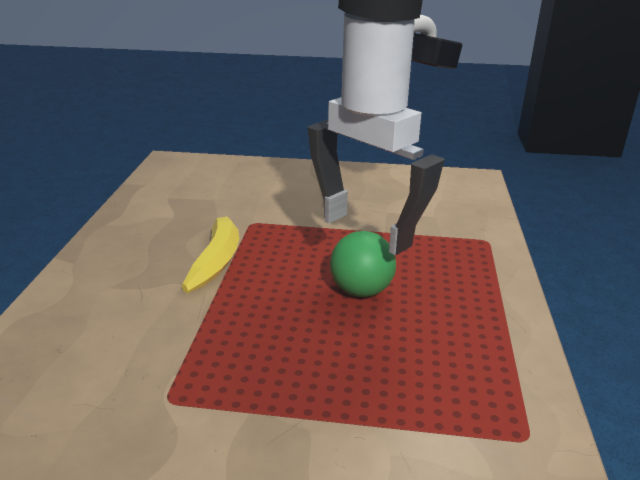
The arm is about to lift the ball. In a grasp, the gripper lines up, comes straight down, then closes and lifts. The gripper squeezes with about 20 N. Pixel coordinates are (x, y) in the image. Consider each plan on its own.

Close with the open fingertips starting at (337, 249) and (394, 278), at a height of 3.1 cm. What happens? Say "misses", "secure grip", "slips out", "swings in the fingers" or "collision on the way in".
secure grip

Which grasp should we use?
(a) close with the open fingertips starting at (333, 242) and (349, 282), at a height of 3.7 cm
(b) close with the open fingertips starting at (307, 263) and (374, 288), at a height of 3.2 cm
(a)
